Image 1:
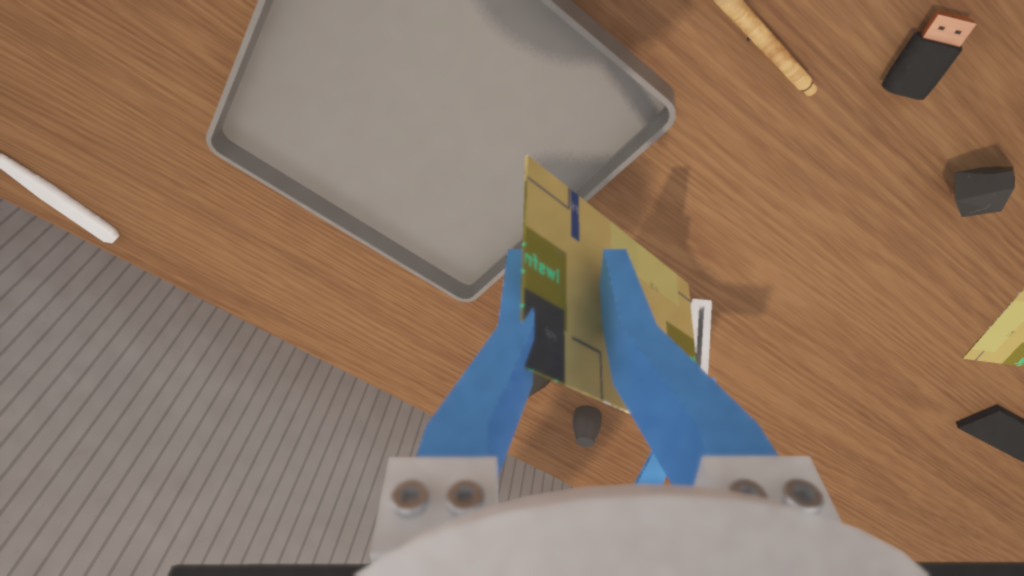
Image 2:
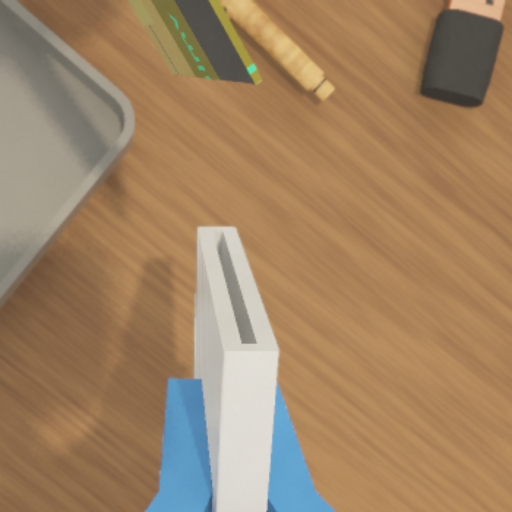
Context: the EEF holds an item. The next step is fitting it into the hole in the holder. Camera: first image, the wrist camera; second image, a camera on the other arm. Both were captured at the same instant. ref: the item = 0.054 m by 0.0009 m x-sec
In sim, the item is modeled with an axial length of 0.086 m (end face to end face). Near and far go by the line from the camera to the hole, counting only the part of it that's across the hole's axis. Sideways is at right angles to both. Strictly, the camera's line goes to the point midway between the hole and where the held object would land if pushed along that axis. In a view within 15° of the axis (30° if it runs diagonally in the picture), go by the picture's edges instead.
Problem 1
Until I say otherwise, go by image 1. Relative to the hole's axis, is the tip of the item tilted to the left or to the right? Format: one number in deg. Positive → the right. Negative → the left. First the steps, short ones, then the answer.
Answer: Tip at (695,359)
50 mm back along its center line: (610,305)
If it were straight, that would be at (724,304)
The difference has a component of 100.5 px to the left
At about 4.03 px/mm, that's 100.5 / 4.03 = 24.9 mm
Its rear end leans asin(24.9 / 50) = 30° that way, so its tip points to the right
=> 30
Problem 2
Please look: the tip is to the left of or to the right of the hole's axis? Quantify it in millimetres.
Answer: 3.3 mm left
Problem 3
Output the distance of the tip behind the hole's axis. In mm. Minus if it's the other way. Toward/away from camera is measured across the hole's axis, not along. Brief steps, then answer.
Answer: Image 1: tip at (695,359), hole at (697,376)
Image 2: tip at (208,77), hole at (230,277)
Let g be the gap along the axis, d the offset away from image 1's camera, and s the offset to the right in image 1
s ≈ -3.3 mm
In image 1 it looks 4.4 mm out along the axis: 0.28 g + 0.96 d + 0.02 s = 4.4
In image 2 it looks 27.1 mm out along the axis: 0.95 g + 0.29 d - 0.09 s = 27.1
Solving: g = 29.4 mm, d = -3.9 mm
=> -3.9
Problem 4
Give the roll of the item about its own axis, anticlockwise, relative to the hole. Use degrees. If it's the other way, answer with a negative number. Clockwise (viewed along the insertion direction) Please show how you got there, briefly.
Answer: Across its tip, its midline runs from (687,287) to (704,440)
Matched to the hole, that would run from (699,285) to (690,440)
So it's rolled about 10° anticlockwise
=> 10
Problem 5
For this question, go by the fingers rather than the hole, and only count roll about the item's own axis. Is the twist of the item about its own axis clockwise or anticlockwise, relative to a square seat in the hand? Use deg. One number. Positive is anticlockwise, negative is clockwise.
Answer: -3
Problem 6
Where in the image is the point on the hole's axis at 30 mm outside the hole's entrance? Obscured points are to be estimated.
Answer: (711,353)
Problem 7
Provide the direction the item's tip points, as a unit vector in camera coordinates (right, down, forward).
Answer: [0.65, 0.36, 0.67]
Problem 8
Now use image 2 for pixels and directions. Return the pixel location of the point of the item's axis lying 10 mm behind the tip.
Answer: (170,10)
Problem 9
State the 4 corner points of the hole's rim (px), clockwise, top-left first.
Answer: (212,231), (223,231), (256,342), (241,342)
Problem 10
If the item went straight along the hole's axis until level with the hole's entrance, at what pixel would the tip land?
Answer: (201,281)
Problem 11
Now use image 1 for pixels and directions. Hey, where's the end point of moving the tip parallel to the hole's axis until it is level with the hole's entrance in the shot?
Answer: (684,381)
